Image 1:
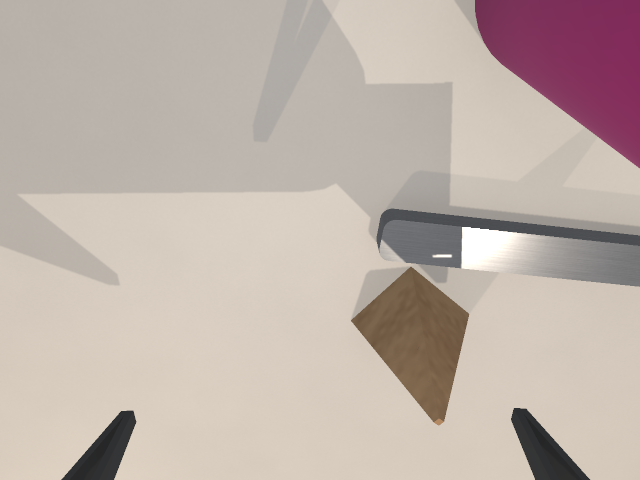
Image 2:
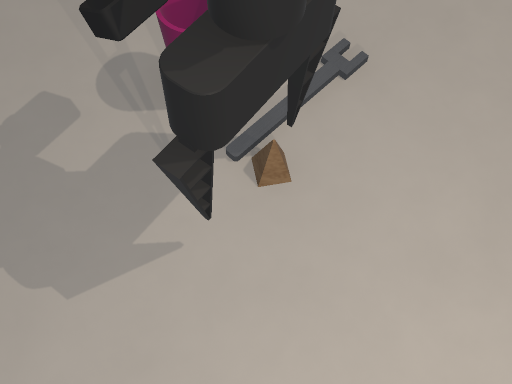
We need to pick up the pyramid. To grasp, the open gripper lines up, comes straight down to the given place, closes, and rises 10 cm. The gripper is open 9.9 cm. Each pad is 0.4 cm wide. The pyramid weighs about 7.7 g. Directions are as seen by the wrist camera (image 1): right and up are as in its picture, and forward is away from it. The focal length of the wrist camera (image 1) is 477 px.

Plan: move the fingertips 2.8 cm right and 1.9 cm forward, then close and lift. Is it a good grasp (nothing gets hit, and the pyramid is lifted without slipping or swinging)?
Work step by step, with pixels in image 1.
Open fingertips: (251, 394) and (579, 391)
Their height above the table: 2.5 cm
Way in: clear.
The fingers overlap it by 0.4 cm from their tips.
They meet a corner or a slope.
That's too steep for friction to hold.
Answer: No.

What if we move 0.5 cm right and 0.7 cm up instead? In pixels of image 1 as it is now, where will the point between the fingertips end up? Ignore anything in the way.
(342, 389)

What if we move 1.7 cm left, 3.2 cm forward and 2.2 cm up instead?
(272, 312)
